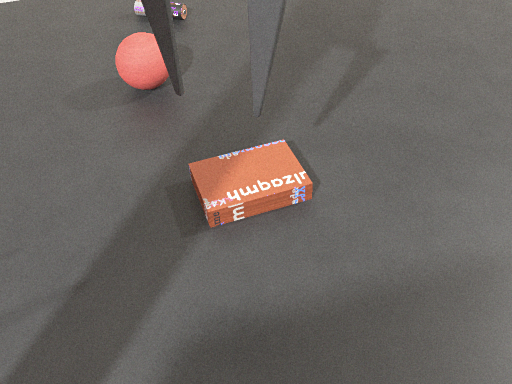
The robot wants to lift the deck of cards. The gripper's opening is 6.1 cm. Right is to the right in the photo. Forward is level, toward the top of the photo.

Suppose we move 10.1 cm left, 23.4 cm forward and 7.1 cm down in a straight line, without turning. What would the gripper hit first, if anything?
The ball
